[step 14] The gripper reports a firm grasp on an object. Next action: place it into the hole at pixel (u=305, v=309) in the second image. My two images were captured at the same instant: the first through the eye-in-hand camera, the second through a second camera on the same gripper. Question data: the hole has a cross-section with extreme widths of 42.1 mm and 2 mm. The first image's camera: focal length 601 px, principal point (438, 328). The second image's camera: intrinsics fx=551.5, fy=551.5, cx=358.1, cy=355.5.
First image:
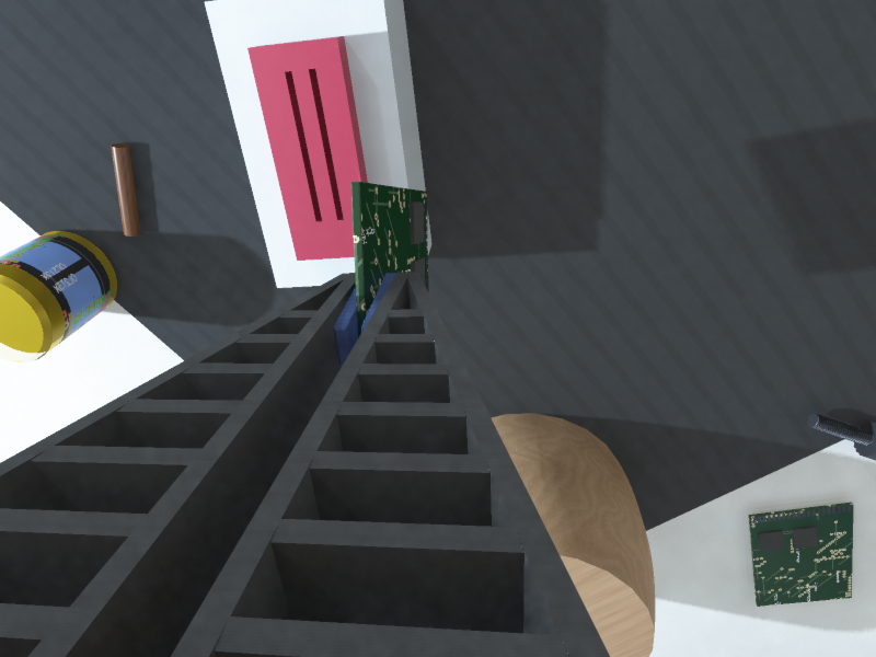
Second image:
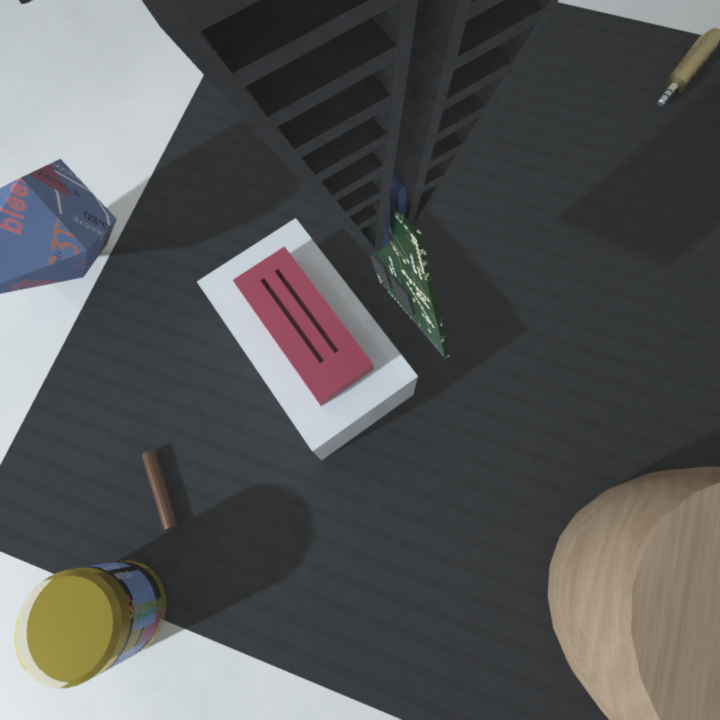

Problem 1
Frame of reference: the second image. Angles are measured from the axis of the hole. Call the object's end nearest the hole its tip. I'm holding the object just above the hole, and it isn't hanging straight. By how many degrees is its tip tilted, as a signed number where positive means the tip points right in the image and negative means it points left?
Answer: 10°
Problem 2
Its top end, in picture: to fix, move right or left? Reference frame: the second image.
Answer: right
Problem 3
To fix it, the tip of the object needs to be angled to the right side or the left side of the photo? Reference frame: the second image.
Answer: It needs to be angled to the left side.
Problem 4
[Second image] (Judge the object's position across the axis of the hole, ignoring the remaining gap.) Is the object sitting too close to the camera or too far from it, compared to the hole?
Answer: Too close
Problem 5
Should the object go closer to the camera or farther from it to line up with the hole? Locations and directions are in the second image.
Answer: Farther
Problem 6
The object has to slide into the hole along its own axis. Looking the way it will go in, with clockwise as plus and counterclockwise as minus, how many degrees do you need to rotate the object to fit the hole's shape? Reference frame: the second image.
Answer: -3°
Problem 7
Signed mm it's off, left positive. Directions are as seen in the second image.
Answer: -39 mm
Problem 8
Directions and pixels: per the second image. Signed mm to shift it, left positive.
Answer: 39 mm
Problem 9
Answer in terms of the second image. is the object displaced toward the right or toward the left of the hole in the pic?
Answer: toward the right
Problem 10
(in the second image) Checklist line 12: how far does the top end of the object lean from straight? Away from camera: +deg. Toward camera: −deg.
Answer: 14°
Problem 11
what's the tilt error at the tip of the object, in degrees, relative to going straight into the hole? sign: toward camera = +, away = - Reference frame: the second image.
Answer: +14°
